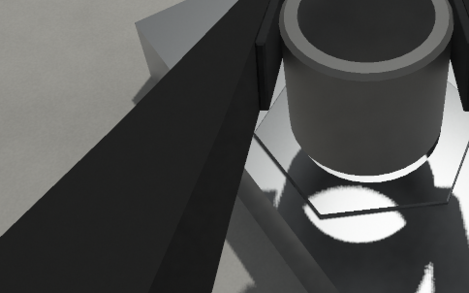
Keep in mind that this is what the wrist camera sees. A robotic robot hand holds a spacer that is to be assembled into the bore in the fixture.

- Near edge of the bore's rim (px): [368, 182]
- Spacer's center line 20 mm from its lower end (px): [366, 49]
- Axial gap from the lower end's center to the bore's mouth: 16 mm
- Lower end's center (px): [366, 111]
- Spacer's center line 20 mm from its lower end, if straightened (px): [366, 49]
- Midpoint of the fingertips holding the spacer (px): [366, 11]
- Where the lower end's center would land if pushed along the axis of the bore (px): [365, 154]
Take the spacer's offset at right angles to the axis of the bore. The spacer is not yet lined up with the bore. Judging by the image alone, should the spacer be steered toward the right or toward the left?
Toward the right
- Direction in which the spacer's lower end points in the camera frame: [0.01, 0.74, 0.67]
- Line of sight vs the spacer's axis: 40 degrees
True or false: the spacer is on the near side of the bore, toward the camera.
True
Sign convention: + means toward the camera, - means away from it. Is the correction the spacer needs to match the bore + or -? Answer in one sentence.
The correction is -.
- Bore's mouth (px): [369, 121]
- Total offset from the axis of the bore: 10 mm
